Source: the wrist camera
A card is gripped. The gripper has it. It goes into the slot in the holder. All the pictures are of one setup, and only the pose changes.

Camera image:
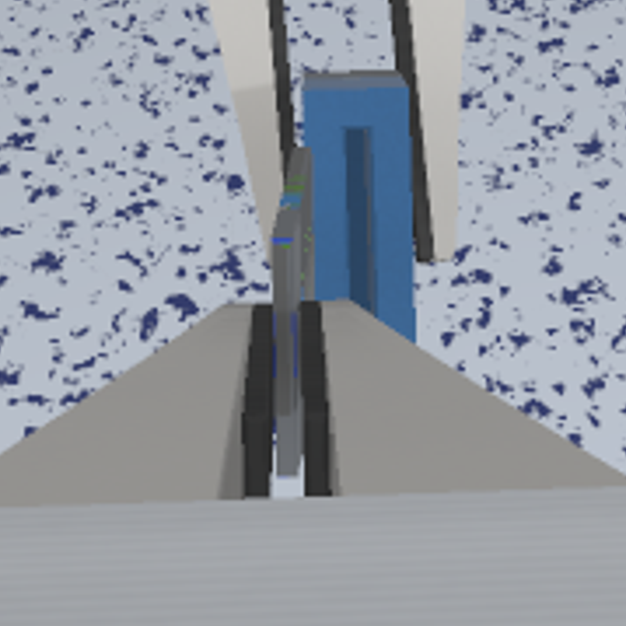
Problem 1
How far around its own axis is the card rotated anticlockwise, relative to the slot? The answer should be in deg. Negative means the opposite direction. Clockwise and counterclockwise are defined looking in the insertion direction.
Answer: -1
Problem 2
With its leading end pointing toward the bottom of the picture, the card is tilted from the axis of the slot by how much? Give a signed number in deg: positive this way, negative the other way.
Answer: -9
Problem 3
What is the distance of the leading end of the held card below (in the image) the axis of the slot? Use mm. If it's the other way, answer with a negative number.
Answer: 0.2
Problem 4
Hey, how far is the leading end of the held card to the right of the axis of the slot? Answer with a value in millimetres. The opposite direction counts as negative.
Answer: -6.5
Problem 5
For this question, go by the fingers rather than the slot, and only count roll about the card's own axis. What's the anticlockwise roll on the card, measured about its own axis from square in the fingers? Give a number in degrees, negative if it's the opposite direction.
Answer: 0
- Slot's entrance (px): (359, 234)
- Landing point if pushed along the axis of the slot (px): (305, 236)

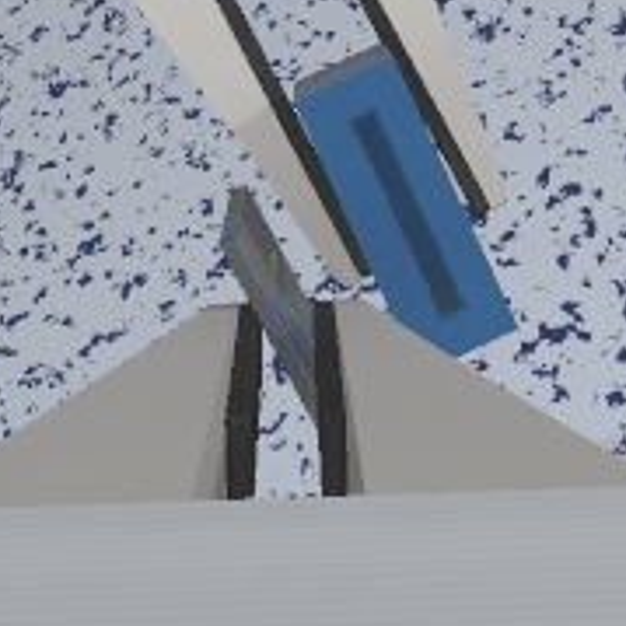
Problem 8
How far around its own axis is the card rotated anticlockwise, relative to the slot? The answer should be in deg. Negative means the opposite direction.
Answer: 3
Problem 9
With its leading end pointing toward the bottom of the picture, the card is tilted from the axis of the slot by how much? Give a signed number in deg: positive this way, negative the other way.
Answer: 0
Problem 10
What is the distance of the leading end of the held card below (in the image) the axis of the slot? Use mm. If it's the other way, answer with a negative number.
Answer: 7.2
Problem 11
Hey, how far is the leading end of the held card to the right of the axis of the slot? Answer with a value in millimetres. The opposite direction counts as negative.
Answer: -13.7
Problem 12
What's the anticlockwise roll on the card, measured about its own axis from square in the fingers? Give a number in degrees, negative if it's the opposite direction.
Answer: 26
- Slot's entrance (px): (406, 215)
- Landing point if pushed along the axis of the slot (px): (287, 278)
